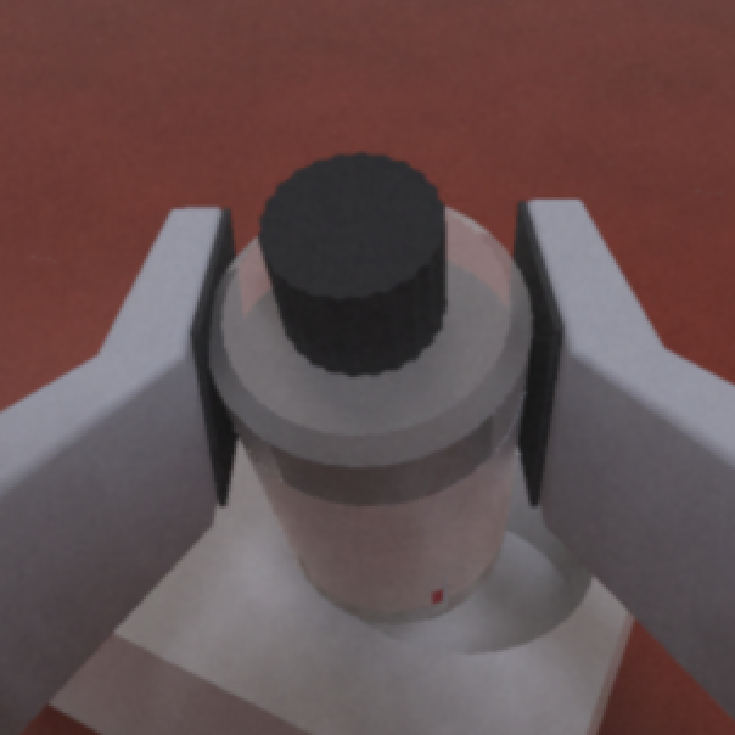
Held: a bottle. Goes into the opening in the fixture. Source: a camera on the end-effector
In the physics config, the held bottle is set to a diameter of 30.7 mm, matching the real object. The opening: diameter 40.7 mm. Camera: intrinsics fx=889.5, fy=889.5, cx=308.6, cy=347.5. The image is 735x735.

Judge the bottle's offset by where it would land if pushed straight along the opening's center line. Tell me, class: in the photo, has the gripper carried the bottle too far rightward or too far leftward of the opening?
It has carried it too far leftward.

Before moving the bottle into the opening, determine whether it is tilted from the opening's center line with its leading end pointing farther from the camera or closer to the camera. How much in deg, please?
21.2° farther

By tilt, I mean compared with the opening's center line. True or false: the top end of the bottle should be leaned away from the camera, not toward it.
True

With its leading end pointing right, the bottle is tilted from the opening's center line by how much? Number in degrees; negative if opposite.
2.3

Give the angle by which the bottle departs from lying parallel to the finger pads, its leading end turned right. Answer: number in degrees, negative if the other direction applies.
3.9

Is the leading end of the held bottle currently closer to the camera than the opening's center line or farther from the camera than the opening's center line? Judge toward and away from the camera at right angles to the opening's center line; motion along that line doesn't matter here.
closer

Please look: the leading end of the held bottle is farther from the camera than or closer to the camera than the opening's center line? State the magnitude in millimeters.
2.4 mm closer
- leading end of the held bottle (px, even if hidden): [395, 519]
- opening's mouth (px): [452, 533]
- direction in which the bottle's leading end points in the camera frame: [0.14, 0.53, 0.84]
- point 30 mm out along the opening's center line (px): [462, 374]
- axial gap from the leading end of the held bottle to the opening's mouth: 5.0 mm
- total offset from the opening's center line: 8.6 mm
